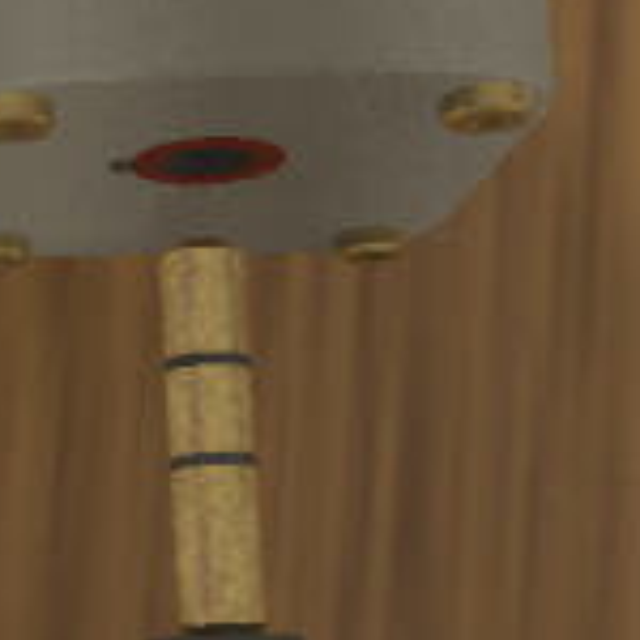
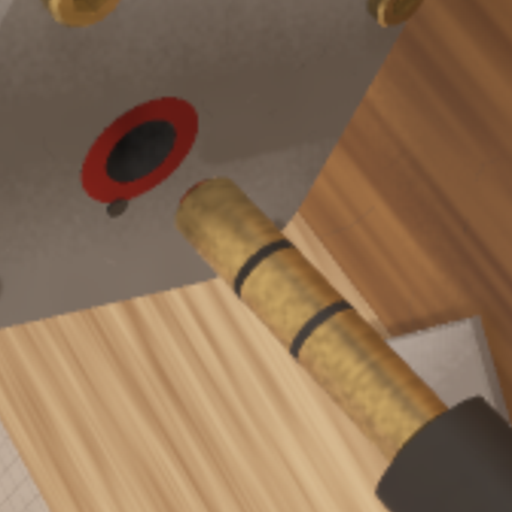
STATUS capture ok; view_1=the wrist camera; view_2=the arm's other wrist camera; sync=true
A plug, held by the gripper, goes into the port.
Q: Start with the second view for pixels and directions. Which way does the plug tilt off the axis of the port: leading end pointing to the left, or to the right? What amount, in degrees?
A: 1.2° left
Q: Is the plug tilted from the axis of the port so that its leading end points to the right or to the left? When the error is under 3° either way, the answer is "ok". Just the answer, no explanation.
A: ok
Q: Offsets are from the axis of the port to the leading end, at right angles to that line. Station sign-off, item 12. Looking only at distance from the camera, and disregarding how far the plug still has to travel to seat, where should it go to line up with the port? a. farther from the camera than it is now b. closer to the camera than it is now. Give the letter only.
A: b
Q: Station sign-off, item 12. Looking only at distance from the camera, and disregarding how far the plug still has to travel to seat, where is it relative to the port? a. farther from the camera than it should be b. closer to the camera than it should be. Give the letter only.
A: a
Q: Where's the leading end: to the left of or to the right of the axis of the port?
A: right
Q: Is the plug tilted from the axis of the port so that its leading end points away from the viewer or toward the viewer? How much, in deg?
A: 0.7° away
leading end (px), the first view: [200, 245]
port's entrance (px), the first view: [206, 161]
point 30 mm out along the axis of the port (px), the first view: [221, 554]
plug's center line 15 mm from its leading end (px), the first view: [211, 438]
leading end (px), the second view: [198, 198]
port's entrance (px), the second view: [141, 151]
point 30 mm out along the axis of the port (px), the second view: [361, 402]
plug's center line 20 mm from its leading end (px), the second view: [348, 359]
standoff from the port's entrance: 6.0 mm
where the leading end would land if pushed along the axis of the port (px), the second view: [158, 153]
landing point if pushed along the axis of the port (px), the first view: [197, 170]
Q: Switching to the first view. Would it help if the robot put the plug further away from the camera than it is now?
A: No
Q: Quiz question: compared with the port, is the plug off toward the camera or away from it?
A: Away from it
